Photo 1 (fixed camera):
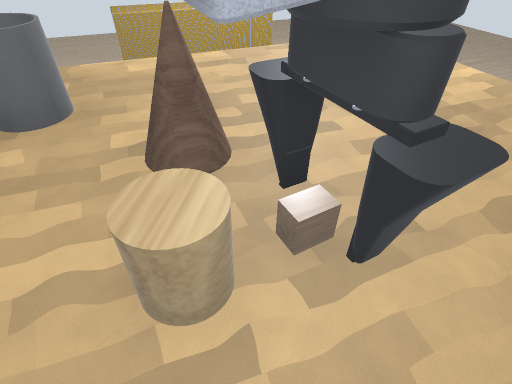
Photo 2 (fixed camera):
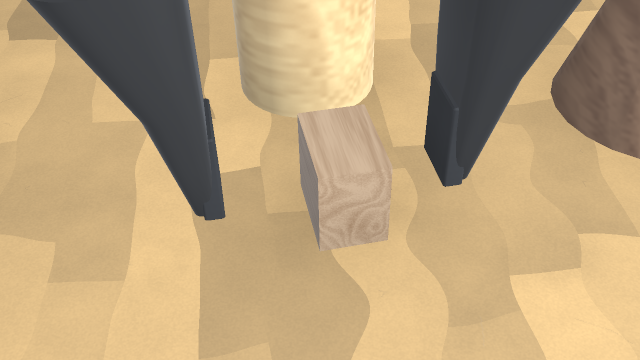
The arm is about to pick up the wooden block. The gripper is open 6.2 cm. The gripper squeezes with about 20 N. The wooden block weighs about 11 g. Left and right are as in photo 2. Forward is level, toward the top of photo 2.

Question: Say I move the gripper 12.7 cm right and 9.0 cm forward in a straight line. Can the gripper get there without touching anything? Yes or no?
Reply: No
